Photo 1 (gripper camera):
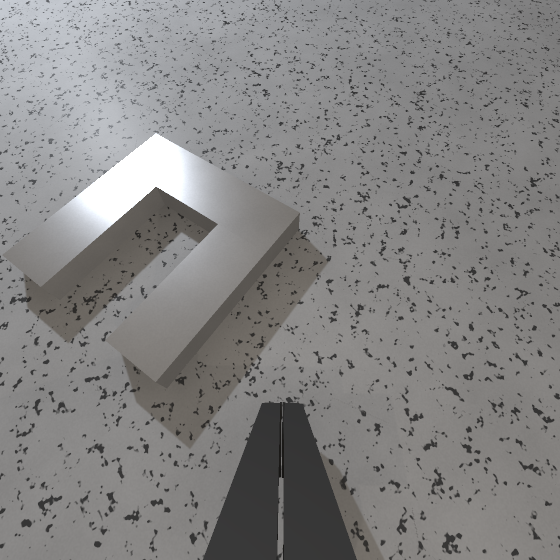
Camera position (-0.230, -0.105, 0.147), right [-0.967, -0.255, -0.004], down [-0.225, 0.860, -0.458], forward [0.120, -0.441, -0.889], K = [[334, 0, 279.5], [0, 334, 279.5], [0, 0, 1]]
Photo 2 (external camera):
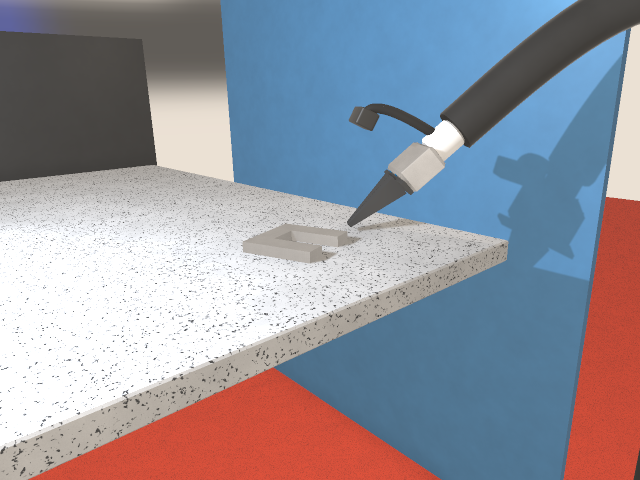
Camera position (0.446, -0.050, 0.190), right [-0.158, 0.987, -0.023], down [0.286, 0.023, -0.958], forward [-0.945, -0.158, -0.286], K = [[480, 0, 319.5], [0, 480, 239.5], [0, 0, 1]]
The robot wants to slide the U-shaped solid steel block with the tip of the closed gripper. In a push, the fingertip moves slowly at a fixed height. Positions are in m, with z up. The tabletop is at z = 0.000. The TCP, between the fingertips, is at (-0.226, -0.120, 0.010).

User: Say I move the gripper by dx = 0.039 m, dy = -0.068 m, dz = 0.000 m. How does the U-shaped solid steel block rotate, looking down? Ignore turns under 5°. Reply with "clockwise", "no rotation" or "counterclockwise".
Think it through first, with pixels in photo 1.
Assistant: The push goes from (282, 407) to (240, 242).
In photo 1, it goes mostly up.
The center of mass is at (169, 233). Projected to the push's height, it's at (167, 229).
The push's line passes right of the center of mass.
Pushing up, right of the center of mass, turns it counterclockwise.
Answer: counterclockwise

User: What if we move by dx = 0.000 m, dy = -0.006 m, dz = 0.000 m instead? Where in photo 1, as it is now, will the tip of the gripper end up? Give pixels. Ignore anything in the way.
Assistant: (285, 392)
